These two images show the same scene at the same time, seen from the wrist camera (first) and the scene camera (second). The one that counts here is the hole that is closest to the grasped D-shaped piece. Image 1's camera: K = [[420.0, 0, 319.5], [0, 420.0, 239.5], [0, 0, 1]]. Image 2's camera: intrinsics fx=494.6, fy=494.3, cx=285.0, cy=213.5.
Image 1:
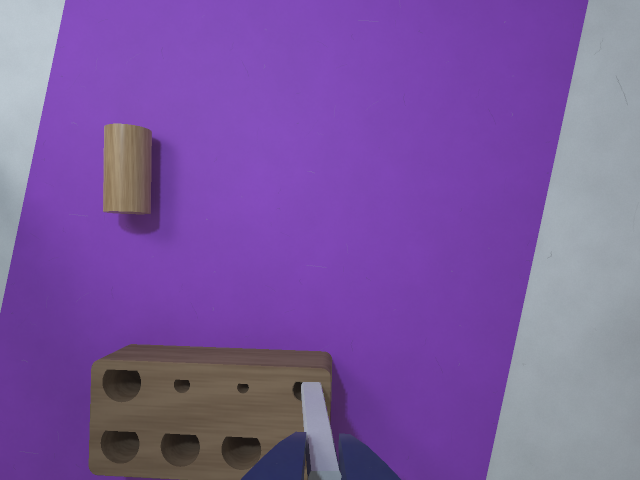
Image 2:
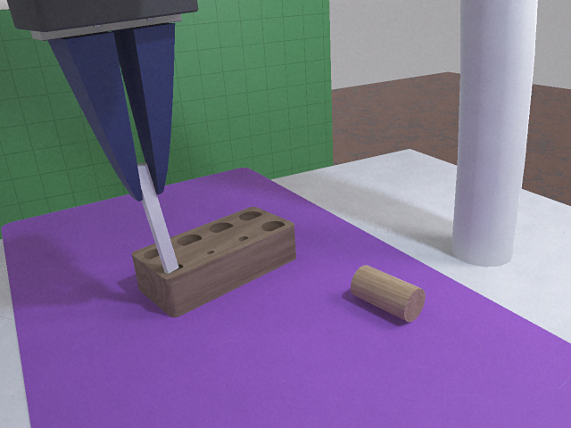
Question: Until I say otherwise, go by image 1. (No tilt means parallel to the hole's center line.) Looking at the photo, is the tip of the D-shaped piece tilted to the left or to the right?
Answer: To the left.
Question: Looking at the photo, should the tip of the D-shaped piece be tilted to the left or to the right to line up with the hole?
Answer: To the right.
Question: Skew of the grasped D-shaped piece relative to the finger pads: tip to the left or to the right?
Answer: Left
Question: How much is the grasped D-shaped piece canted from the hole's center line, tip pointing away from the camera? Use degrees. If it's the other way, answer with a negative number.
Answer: +1.5
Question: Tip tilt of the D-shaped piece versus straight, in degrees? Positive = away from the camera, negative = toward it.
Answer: +1.5°
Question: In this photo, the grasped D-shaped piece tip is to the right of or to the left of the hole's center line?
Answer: Right
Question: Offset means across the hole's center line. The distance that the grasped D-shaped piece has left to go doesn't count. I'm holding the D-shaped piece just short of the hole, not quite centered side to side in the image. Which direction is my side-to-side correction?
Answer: Leftward.
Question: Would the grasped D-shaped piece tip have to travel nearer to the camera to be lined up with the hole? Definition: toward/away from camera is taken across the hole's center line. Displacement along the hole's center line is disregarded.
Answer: No
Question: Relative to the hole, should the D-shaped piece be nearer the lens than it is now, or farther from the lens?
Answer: Farther
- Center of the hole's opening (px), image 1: (304, 390)
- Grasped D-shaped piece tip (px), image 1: (311, 388)
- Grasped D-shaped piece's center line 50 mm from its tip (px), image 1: (317, 426)
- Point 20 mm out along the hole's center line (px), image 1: (301, 403)
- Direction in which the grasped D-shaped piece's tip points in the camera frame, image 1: [-0.07, 0.01, 1.00]
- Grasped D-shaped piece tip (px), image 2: (171, 269)
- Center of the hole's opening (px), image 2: (174, 267)
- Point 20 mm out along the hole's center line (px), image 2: (171, 246)
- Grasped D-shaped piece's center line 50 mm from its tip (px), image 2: (155, 216)
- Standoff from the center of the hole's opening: 0.9 mm
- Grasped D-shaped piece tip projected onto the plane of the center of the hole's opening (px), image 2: (171, 270)
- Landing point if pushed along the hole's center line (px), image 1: (311, 387)
